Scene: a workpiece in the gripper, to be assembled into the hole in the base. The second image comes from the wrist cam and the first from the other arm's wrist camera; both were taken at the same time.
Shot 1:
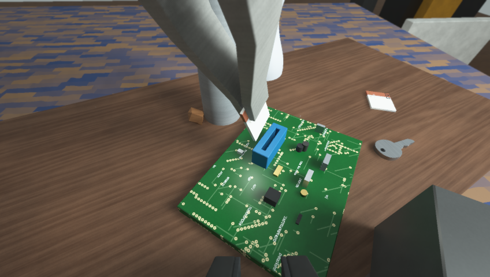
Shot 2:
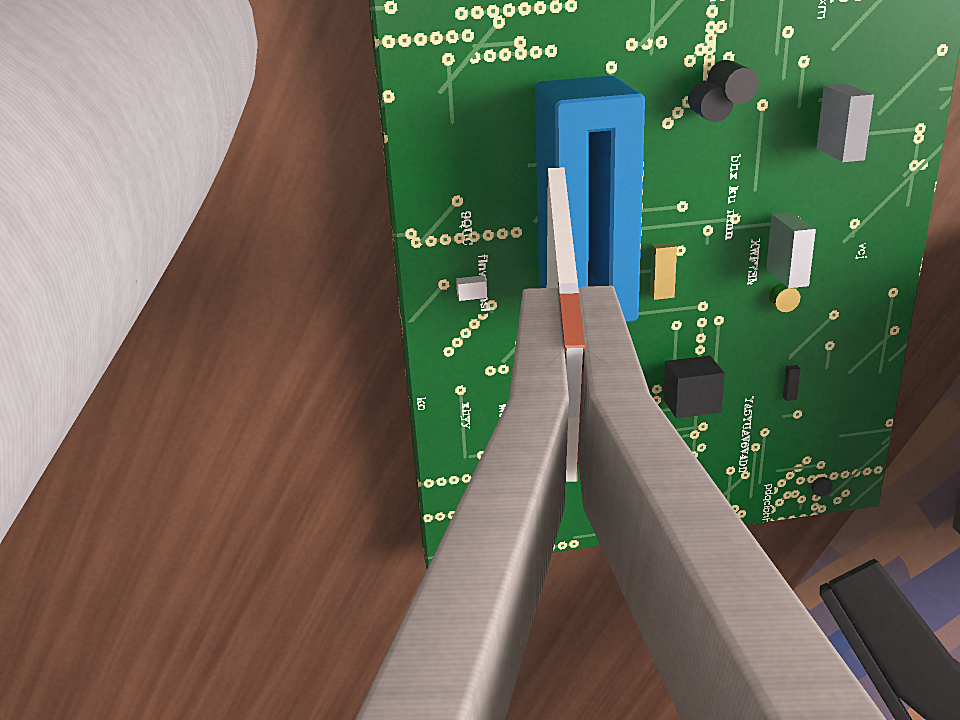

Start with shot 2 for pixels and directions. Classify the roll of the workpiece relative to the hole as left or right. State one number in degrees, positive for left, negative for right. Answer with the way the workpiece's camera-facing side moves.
1
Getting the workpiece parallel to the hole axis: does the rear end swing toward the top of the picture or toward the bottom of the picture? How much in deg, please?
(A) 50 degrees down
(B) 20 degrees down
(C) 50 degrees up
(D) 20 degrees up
D
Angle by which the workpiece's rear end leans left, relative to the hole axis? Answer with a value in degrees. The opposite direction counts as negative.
8
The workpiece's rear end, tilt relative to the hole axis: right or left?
Left
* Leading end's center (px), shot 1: [261, 127]
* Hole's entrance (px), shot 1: [270, 138]
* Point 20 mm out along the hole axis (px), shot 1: [274, 117]
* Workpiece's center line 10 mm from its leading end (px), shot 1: [258, 119]
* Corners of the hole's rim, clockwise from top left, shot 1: [276, 127], [279, 129], [265, 150], [261, 148]
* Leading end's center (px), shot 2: [554, 240]
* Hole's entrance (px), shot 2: [600, 218]
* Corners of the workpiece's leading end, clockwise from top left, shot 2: [547, 167], [564, 166], [560, 303], [546, 304]
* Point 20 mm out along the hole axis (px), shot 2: [642, 269]
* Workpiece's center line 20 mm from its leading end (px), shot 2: [564, 344]
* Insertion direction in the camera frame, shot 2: [-0.15, -0.45, 0.88]
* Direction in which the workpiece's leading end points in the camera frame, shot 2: [-0.01, -0.73, 0.69]
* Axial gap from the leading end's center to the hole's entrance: 6.9 mm
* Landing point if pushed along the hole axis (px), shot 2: [544, 223]
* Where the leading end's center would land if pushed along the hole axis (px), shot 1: [261, 134]
